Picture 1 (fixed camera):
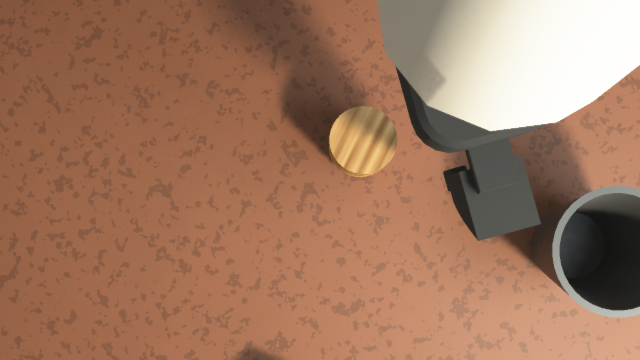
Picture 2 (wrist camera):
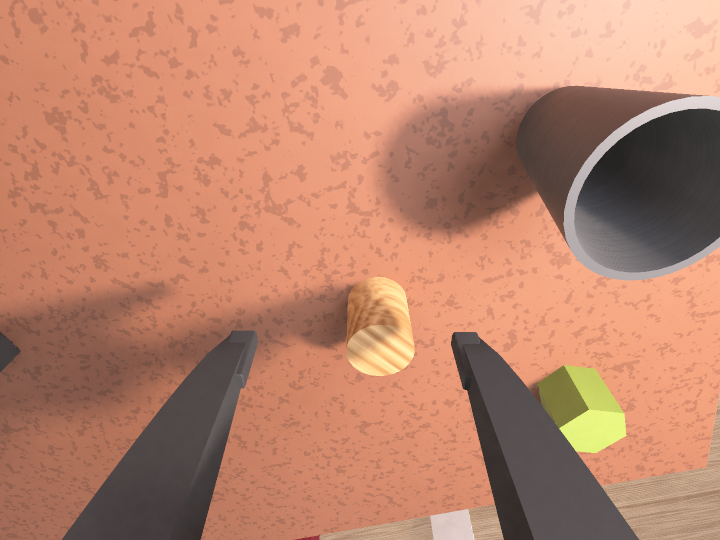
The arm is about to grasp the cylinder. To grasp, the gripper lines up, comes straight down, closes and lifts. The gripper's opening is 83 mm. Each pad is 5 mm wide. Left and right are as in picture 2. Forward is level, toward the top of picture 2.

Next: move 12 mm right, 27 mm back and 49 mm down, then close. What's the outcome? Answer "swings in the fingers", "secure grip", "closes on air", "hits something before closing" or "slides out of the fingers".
secure grip

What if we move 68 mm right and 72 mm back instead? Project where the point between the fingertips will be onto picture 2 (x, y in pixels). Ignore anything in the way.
[486, 443]

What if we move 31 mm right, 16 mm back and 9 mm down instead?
[422, 351]

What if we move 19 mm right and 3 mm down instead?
[397, 332]
